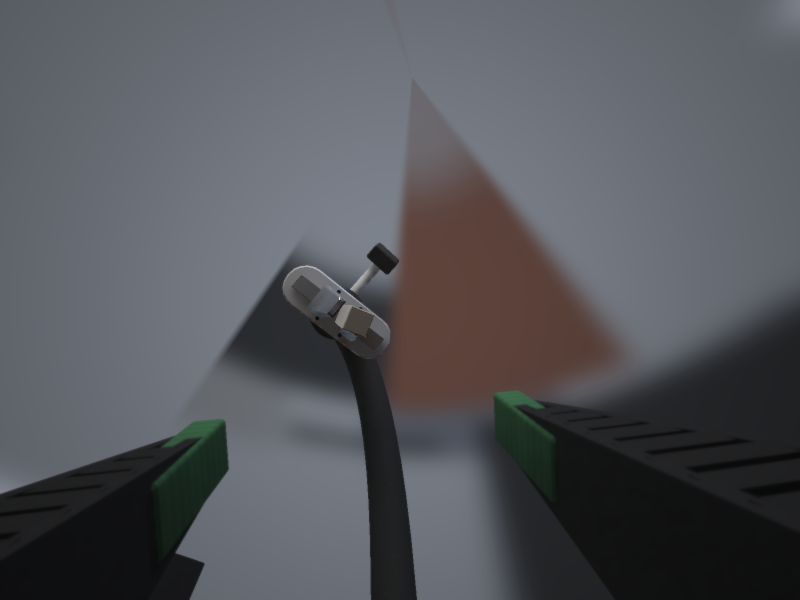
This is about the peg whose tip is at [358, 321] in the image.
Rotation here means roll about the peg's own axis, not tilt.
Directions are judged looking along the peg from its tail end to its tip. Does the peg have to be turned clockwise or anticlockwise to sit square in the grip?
anticlockwise

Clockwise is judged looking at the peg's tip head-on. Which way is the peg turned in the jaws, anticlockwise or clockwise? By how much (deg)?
anticlockwise, 16°

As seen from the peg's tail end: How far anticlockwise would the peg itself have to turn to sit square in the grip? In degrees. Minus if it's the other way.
16

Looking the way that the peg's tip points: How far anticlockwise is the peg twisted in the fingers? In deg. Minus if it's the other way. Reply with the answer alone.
-16
